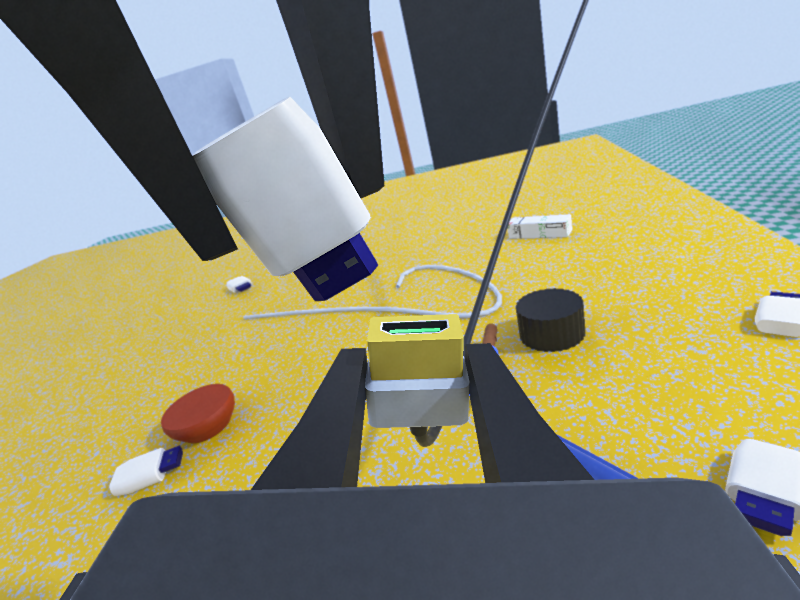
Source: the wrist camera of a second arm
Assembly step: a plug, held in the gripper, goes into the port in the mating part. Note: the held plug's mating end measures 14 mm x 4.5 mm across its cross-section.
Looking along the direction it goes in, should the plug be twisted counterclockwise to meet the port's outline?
No.
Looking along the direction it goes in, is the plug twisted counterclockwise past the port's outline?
Yes.
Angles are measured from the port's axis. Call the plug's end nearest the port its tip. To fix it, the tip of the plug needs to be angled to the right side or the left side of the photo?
It needs to be angled to the left side.
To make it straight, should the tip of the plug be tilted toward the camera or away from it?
The tip should be tilted 6° toward the camera.
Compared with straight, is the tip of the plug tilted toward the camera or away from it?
The tip is tilted 6° away from the camera.
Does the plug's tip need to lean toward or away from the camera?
It needs to lean toward the camera.
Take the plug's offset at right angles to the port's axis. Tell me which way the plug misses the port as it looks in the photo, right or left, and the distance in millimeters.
Left, 13.2 millimeters
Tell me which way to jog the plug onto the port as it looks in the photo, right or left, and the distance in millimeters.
Right, 13.2 millimeters
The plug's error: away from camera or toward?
Toward the camera.
